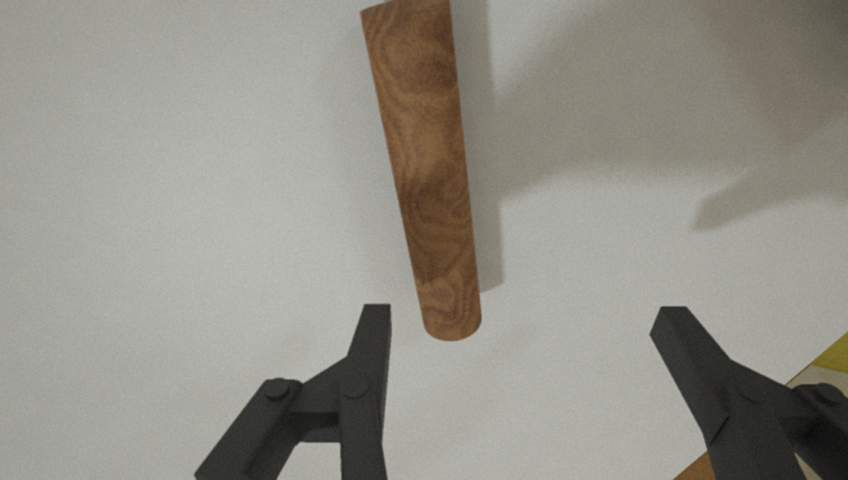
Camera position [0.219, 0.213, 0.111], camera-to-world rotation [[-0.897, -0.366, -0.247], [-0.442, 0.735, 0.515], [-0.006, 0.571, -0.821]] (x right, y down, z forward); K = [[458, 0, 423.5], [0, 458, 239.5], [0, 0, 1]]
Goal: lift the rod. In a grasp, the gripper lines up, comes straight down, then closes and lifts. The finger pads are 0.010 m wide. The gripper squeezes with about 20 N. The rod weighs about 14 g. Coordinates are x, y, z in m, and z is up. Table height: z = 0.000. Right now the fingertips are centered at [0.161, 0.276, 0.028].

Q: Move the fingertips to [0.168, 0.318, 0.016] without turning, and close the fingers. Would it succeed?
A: No.

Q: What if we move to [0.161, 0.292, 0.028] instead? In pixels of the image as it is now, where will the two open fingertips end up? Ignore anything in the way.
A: [366, 358] and [611, 360]

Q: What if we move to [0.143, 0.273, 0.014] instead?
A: [457, 294] and [690, 296]
